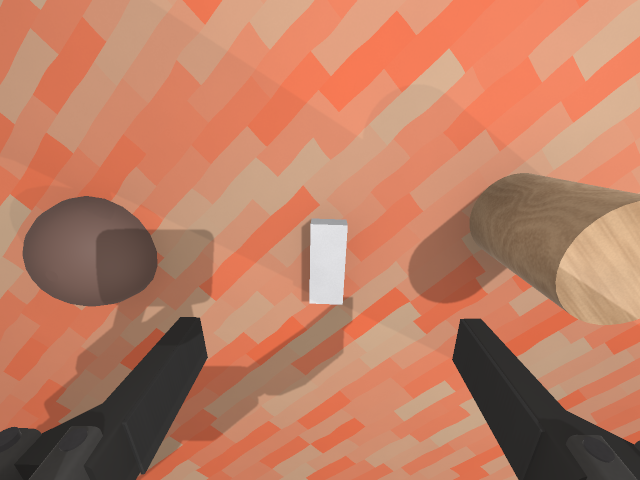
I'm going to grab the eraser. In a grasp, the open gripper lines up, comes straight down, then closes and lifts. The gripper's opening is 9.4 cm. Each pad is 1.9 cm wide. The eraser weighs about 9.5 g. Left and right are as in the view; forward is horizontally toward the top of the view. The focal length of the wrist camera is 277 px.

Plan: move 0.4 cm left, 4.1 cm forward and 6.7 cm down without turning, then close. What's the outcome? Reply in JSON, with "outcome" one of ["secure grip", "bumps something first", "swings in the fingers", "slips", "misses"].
{"outcome": "misses"}

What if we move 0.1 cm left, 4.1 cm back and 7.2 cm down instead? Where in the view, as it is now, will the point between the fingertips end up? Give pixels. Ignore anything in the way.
(326, 314)

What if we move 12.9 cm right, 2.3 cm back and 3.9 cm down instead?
(575, 328)

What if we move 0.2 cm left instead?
(323, 338)

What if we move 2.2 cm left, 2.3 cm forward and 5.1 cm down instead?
(285, 235)
